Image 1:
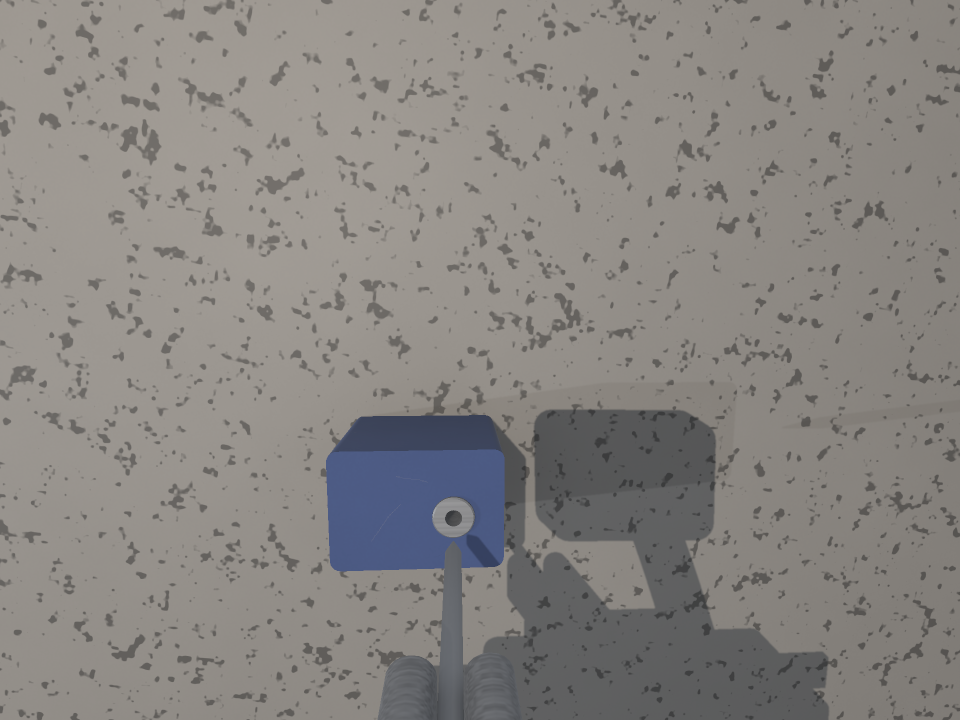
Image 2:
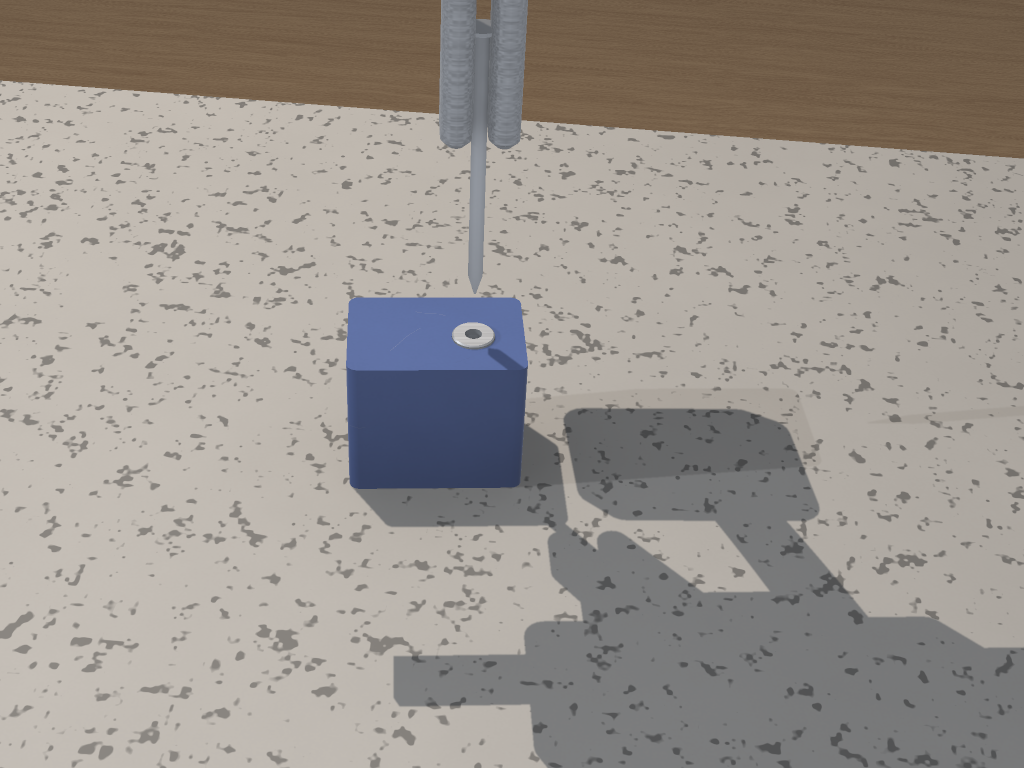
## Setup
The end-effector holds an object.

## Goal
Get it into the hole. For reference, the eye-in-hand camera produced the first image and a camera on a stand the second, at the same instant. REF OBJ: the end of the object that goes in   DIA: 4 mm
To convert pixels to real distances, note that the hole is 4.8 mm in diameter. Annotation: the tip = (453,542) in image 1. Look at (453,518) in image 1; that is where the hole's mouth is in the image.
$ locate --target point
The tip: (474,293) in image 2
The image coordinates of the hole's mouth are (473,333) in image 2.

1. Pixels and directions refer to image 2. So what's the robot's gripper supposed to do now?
It's lined up and straight, so slide it straight in.
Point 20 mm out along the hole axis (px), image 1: (453,554)
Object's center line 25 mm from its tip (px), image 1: (452,600)
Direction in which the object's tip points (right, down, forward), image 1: [-0.05, -0.13, 0.99]
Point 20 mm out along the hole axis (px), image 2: (475,273)
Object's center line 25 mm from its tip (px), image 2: (476,213)
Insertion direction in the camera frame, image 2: [-0.04, 0.80, 0.60]
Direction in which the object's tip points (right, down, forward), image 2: [-0.04, 0.80, 0.60]
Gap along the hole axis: 1.36 cm
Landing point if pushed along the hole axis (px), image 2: (473,334)
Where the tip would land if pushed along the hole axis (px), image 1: (453,519)

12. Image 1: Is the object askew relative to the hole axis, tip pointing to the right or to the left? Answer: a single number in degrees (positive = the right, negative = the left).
0
